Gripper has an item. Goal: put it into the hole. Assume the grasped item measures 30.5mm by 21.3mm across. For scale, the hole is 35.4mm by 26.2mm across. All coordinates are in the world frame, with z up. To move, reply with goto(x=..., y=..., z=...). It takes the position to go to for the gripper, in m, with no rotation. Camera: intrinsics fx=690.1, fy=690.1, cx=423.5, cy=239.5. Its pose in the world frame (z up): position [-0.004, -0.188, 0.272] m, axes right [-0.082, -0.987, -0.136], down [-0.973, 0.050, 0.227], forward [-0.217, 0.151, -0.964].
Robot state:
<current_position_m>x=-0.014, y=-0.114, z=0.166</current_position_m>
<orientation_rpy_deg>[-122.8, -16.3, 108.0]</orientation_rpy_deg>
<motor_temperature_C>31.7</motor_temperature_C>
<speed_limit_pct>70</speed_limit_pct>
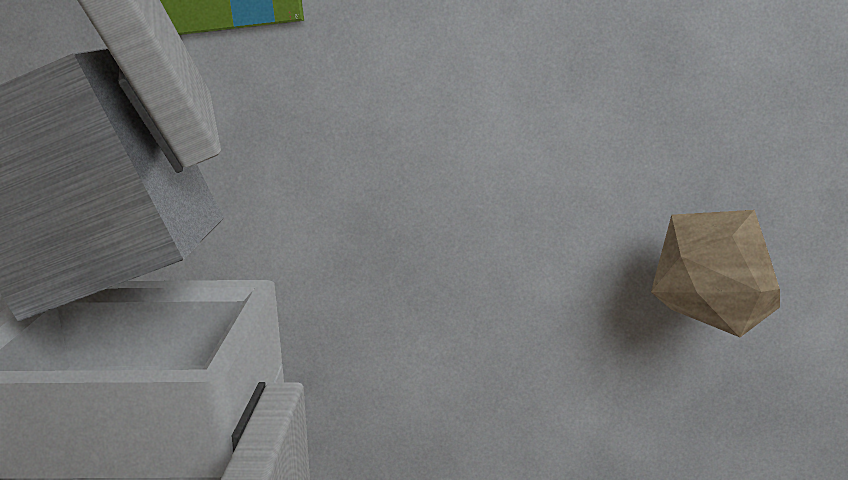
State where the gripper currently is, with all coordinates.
x=-0.014, y=-0.114, z=0.166
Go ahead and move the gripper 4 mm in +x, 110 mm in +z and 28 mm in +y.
goto(x=-0.010, y=-0.086, z=0.276)
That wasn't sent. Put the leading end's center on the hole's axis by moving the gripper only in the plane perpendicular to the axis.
goto(x=-0.015, y=-0.115, z=0.173)
